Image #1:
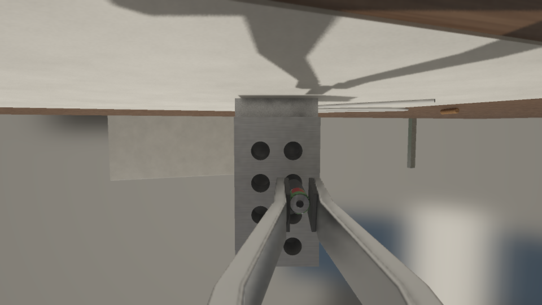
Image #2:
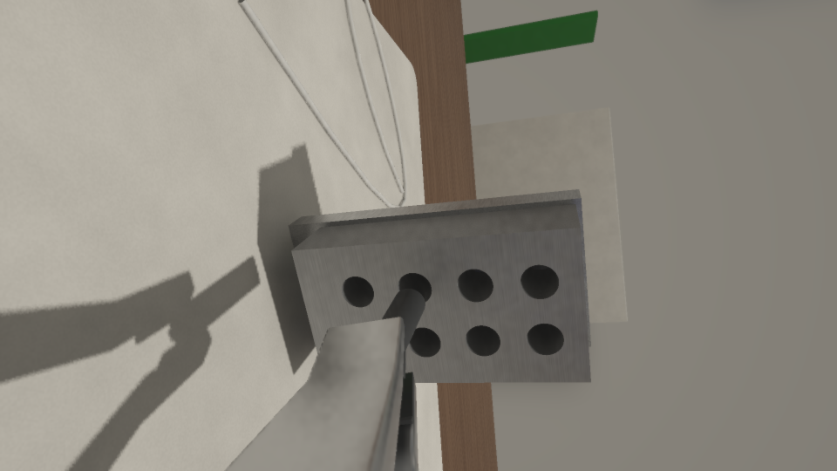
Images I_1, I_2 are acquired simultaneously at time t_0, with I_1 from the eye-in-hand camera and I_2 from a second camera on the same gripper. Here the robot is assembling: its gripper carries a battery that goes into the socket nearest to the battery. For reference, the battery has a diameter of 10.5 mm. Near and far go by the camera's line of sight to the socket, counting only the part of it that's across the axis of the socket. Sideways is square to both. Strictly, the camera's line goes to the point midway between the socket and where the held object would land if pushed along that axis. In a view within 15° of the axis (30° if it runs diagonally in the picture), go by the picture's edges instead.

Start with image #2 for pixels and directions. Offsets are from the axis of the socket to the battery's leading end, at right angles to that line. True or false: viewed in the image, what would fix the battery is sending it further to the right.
False
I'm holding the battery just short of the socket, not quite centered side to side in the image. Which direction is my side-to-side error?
Rightward.
